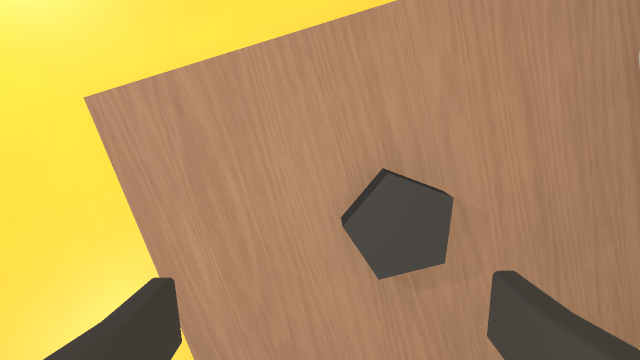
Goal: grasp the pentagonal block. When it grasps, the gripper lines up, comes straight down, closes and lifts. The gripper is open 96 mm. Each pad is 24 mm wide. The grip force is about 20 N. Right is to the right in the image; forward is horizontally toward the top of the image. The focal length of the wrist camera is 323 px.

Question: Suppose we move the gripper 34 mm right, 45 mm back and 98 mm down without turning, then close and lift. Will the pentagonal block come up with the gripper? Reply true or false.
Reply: false

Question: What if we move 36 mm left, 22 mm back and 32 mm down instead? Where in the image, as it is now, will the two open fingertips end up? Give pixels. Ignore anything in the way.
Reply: (131, 311) and (359, 307)
